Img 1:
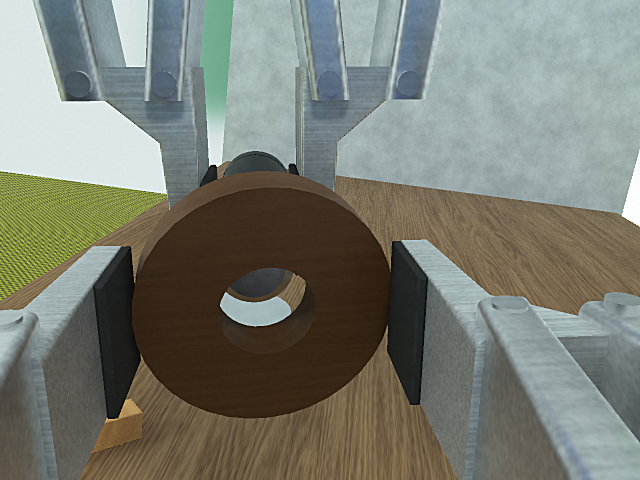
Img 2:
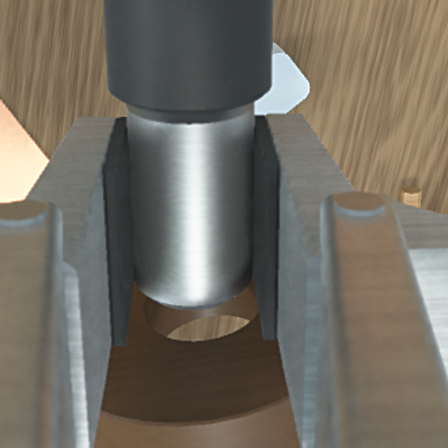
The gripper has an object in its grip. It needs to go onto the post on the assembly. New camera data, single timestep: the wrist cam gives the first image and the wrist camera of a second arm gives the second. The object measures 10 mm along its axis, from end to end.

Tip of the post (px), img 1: (253, 268)
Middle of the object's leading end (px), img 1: (261, 287)
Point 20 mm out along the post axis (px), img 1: (252, 311)
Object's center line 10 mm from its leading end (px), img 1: (268, 312)
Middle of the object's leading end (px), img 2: (203, 299)
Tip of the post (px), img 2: (194, 285)
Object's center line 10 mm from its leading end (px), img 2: (212, 353)
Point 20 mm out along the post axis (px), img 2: (196, 401)
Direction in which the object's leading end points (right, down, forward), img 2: [-0.10, -0.90, -0.43]
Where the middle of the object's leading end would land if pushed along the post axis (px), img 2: (203, 276)
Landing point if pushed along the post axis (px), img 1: (261, 279)

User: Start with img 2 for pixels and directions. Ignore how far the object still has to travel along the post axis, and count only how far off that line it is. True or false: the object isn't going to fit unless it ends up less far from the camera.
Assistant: True

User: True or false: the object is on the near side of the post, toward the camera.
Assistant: False

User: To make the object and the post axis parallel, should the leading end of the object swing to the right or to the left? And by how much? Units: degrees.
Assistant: Right, 7 degrees

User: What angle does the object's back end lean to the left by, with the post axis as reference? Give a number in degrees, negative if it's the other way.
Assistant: -7

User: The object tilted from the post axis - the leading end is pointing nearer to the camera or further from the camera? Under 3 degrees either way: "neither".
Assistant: Nearer
